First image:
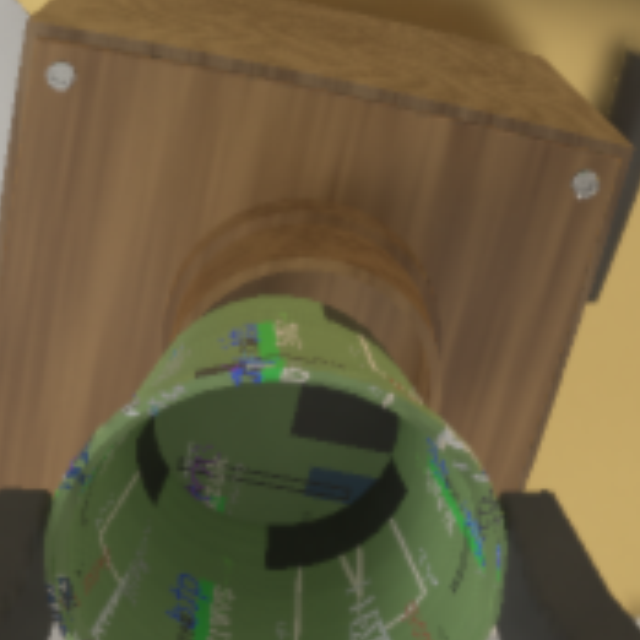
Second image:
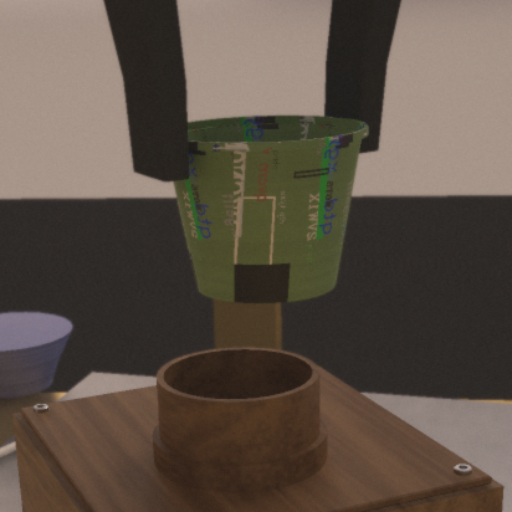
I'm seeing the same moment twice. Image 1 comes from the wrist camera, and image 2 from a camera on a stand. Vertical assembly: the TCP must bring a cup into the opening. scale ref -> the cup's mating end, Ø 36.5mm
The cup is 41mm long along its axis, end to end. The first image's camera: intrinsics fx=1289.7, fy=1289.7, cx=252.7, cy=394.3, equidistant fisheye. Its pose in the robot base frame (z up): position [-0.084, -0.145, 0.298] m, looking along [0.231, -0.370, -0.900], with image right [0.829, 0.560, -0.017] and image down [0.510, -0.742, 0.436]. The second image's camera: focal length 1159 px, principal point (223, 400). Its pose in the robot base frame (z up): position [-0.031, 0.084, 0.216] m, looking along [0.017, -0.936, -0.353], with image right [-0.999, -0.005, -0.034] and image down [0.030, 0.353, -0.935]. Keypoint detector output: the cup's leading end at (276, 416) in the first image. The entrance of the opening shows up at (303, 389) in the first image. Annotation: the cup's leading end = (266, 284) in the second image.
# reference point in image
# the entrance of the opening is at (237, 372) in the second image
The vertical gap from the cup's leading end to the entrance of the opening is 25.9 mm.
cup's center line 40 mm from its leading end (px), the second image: (262, 130)
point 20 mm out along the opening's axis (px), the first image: (306, 447)
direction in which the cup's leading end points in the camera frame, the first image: [0.02, -0.44, 0.90]
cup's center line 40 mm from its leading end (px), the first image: (275, 577)
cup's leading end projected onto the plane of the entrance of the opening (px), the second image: (268, 377)
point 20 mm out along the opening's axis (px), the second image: (235, 302)
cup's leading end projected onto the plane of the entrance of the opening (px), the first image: (276, 343)
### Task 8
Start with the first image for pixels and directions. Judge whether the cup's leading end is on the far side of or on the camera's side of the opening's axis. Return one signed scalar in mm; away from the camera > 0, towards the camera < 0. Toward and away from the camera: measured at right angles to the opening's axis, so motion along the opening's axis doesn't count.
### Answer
-8.2
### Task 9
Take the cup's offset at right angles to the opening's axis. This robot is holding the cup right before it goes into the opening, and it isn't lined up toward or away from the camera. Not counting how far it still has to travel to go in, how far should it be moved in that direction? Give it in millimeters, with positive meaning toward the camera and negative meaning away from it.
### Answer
-8.2 mm
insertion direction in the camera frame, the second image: [0.03, 0.94, 0.35]
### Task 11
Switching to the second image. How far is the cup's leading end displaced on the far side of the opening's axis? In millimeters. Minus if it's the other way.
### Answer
-4.2
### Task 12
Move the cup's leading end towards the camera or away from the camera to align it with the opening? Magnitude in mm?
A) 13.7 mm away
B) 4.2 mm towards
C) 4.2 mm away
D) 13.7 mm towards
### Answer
C
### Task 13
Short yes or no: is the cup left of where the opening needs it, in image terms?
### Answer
No
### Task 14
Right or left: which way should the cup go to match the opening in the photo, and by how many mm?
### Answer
Left, 8.2 mm
